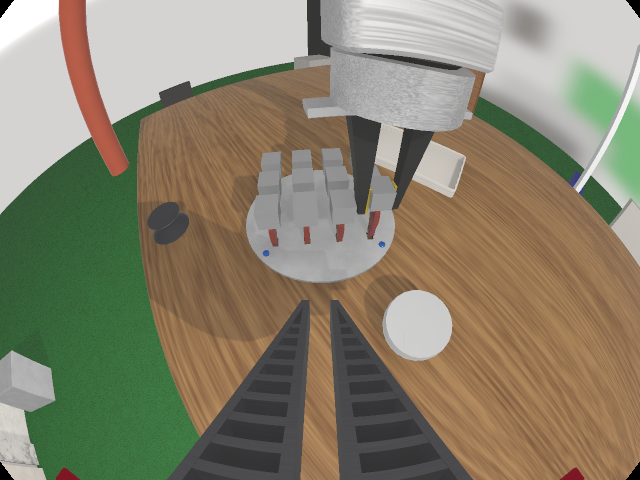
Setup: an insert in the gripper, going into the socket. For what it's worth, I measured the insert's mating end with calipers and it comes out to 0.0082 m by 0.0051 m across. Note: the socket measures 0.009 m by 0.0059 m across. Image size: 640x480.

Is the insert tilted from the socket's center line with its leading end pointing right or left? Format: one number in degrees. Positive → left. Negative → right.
-1
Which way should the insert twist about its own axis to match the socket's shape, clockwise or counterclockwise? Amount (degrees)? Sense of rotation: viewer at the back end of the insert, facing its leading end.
Can't tell exactly from this view: probably between 32° clockwise and 5° counterclockwise. I'd look again from closer, or from another side.
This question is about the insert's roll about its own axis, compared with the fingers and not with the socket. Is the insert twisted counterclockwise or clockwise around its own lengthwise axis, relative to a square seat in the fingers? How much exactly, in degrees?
Can't tell exactly from this view: somewhere between 12° clockwise and 26° counterclockwise. A closer look or another angle would help.
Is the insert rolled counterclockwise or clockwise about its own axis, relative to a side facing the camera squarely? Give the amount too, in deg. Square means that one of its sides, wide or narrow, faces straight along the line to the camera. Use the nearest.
Hard to tell from this view: somewhere between 13° counterclockwise and 51° counterclockwise. I'd look again from closer, or from another side.
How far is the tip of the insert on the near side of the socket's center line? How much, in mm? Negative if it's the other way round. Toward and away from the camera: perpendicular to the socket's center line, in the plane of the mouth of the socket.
0.0
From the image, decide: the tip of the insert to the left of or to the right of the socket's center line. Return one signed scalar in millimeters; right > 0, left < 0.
0.1
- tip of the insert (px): [370, 233]
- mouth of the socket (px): [369, 235]
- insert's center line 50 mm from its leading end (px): [379, 194]
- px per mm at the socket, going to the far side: 0.8
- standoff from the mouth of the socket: 4.1 mm
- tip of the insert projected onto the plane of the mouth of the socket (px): [369, 235]
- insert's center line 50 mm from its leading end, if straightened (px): [379, 195]
